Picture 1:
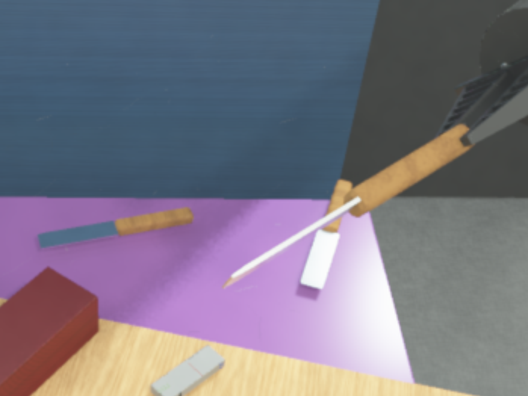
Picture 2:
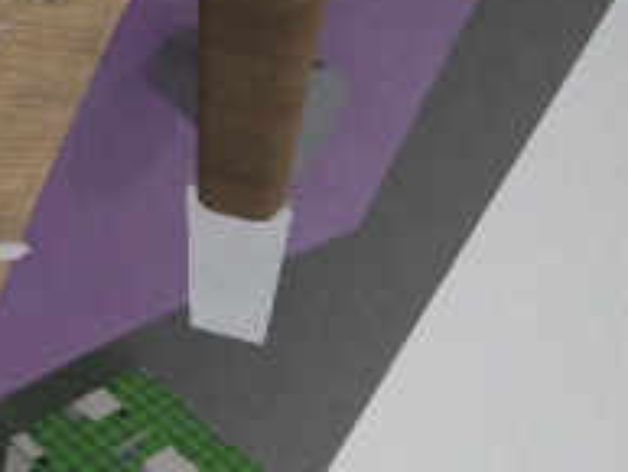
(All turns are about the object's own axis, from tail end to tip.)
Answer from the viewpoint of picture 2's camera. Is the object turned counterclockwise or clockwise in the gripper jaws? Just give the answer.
Clockwise
